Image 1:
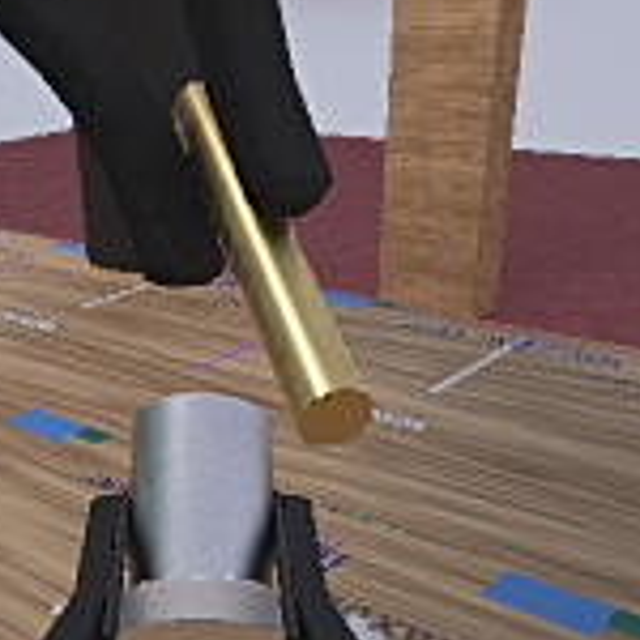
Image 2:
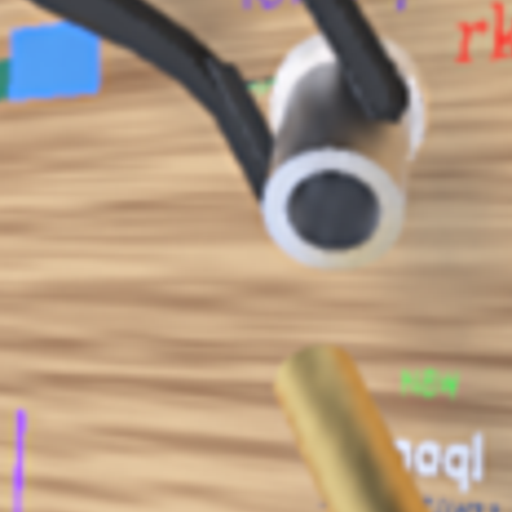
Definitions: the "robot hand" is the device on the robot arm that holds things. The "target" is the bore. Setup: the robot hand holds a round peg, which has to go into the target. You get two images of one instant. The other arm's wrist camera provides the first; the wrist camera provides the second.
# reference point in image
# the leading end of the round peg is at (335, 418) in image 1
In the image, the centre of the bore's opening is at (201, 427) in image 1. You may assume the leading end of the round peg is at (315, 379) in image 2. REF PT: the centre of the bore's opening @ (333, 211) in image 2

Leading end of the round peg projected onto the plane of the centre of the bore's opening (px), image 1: (337, 463)
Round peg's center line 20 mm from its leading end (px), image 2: (370, 495)
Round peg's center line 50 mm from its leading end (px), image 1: (232, 180)
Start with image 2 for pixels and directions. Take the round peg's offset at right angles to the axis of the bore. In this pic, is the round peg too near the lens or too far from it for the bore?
Too far
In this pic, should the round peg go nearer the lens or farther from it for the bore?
Nearer
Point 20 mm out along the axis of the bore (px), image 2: (316, 324)
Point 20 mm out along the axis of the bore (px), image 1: (201, 270)
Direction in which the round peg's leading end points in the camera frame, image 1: [0.20, 0.75, -0.63]
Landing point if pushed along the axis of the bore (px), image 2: (320, 347)
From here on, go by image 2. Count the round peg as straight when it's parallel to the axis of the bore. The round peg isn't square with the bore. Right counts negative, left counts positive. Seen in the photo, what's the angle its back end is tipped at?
-21.0°
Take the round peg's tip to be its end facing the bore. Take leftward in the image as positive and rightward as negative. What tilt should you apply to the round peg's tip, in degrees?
-21.0°
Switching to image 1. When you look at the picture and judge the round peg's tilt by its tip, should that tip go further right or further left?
The tip should go further left.
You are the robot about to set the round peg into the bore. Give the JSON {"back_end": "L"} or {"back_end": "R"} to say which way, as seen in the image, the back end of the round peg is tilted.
{"back_end": "L"}
